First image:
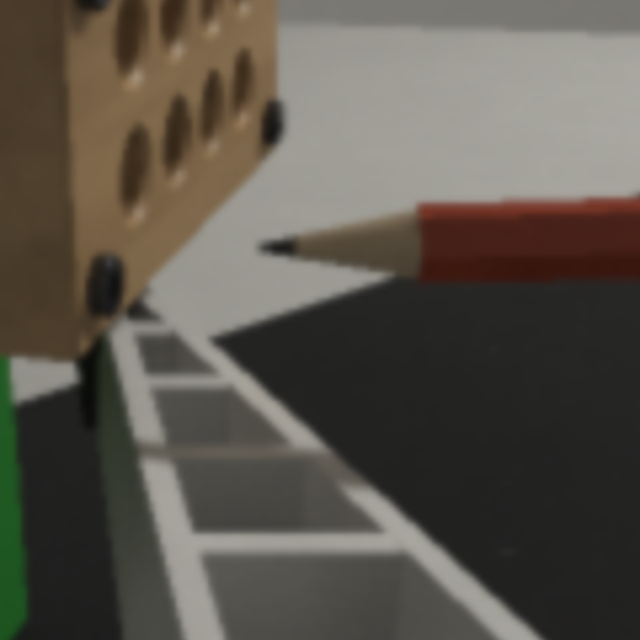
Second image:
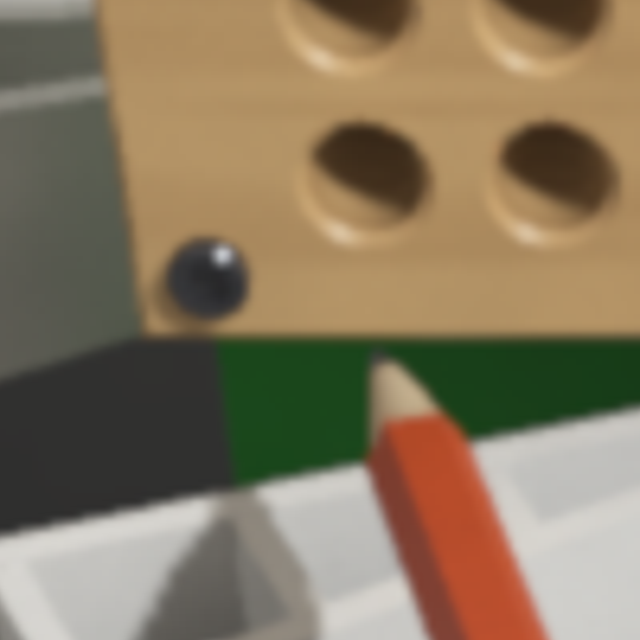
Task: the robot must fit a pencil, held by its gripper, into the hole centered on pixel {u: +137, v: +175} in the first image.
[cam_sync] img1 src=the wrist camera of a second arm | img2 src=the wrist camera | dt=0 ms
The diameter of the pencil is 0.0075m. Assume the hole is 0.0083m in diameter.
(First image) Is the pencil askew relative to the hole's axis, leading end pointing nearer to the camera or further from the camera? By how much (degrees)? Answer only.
nearer, 12°

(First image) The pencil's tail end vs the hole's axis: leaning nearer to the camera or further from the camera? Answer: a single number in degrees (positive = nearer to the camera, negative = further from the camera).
-12

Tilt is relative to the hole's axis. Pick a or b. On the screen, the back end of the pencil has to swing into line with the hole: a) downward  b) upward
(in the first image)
a

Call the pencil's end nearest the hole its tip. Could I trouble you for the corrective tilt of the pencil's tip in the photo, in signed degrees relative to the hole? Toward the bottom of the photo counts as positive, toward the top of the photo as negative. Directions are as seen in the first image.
-5°
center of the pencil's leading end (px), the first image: (257, 248)
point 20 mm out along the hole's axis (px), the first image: (349, 186)
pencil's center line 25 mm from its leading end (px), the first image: (538, 240)
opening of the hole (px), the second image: (365, 184)
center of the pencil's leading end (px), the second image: (377, 353)
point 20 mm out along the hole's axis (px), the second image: (353, 332)
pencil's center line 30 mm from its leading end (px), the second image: (465, 579)
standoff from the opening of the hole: 11.5 mm
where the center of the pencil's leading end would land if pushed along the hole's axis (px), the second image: (383, 269)
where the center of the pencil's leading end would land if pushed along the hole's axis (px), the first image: (141, 239)
